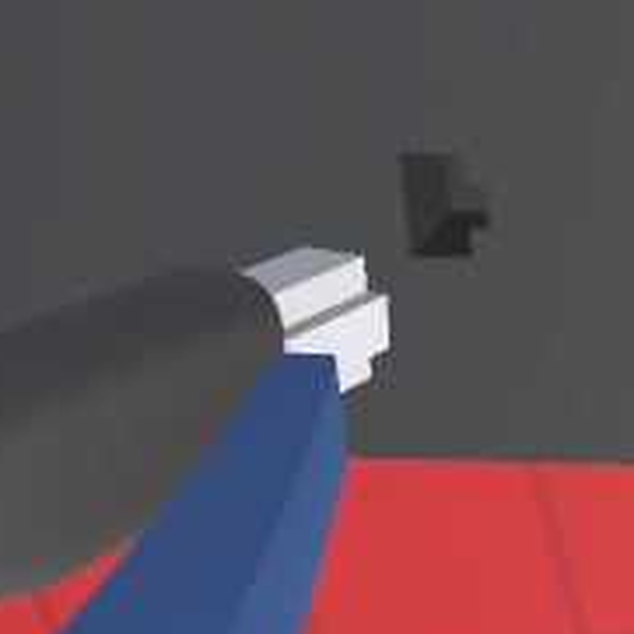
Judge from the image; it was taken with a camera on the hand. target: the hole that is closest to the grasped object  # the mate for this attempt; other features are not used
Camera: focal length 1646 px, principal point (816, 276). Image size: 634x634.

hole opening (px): (436, 206)
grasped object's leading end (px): (339, 311)
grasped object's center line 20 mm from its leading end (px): (184, 382)
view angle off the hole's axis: 27 deg
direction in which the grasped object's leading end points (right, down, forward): [0.37, -0.27, 0.89]
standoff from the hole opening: 29 mm
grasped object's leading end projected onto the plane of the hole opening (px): (436, 205)
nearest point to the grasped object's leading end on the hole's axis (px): (339, 311)
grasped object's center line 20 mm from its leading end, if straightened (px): (250, 408)
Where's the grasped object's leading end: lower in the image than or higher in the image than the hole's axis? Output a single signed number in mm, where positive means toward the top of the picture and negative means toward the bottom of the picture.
0
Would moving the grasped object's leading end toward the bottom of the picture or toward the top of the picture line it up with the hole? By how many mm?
0 mm
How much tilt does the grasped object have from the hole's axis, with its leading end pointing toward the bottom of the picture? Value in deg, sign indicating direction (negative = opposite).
+5
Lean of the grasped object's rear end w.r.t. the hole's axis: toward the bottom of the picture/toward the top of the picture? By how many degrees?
5 deg up
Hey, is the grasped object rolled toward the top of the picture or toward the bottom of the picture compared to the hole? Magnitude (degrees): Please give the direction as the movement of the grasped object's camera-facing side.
2 deg down
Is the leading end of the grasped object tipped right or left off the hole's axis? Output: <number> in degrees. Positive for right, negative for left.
+17
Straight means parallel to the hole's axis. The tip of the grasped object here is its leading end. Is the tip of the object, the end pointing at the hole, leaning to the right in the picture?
Yes
